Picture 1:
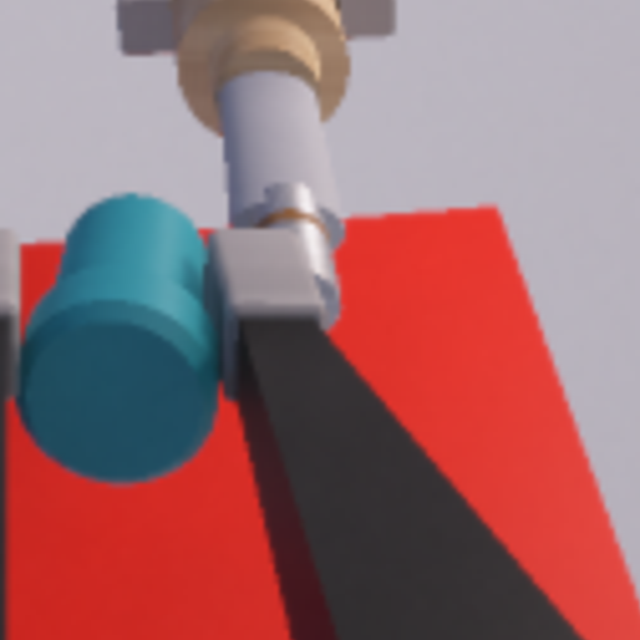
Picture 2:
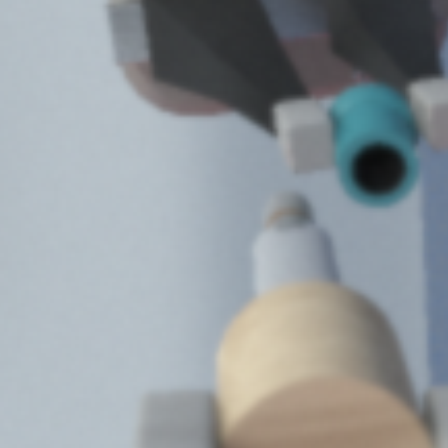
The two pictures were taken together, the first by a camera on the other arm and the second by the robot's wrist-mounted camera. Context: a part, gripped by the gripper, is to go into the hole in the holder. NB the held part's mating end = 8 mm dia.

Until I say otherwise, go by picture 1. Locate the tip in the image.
[299, 306]
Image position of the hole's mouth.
[134, 260]
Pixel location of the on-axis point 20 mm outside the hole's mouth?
[147, 172]
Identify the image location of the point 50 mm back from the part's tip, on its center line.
[266, 93]
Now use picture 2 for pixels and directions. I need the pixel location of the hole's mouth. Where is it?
[378, 169]
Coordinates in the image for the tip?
[287, 213]
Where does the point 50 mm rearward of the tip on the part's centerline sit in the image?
[306, 340]
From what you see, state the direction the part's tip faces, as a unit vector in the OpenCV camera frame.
[-0.05, -0.23, 0.97]
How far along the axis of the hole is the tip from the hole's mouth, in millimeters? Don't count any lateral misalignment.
3 mm
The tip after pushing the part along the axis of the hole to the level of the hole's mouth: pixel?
[287, 207]
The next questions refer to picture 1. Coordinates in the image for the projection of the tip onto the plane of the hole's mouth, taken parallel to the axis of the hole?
[300, 320]
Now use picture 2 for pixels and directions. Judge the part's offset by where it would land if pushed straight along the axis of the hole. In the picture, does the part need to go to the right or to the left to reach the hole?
It needs to go to the right.
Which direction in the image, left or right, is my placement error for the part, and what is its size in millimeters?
Left, 15 mm
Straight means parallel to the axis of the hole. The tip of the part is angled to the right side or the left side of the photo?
It is angled to the left side.
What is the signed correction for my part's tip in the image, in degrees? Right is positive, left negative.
3°
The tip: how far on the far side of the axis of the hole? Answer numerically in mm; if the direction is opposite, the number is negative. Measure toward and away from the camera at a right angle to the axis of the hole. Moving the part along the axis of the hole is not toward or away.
5
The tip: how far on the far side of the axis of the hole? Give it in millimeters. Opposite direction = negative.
5
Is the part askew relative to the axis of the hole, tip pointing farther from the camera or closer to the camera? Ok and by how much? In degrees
Farther, 2°
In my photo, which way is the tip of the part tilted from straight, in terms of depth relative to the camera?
Away from the camera
